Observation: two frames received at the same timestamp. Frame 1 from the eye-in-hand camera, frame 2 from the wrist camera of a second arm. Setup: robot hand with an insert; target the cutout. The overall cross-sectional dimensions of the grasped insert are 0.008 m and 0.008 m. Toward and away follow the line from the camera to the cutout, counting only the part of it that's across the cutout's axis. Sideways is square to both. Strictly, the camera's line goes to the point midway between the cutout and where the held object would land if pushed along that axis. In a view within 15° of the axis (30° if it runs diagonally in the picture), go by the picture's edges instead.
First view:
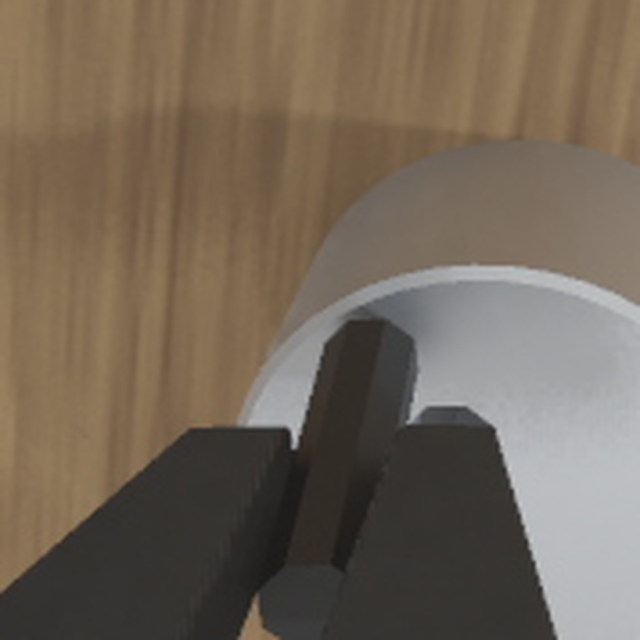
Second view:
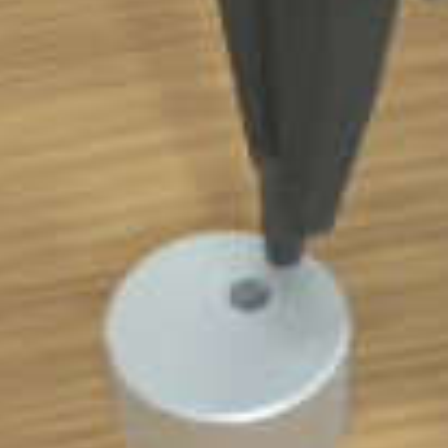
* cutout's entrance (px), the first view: (450, 445)
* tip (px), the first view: (371, 356)
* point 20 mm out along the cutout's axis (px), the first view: (412, 575)
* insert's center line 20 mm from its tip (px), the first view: (340, 490)
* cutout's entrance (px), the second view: (248, 295)
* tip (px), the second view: (283, 252)
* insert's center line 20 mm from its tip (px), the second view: (280, 192)
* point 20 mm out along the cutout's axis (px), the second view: (245, 229)
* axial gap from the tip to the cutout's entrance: 0.20 cm
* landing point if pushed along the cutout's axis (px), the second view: (284, 259)
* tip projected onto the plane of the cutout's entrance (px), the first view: (376, 345)
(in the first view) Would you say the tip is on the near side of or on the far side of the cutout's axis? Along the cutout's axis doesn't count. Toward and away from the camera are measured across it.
near side
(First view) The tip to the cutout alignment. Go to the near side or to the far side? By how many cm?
0.80 cm to the far side
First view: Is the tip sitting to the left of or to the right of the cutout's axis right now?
left
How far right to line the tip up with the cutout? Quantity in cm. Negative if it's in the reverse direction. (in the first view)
0.93
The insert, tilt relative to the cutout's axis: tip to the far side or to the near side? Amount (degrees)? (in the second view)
4.6° to the far side
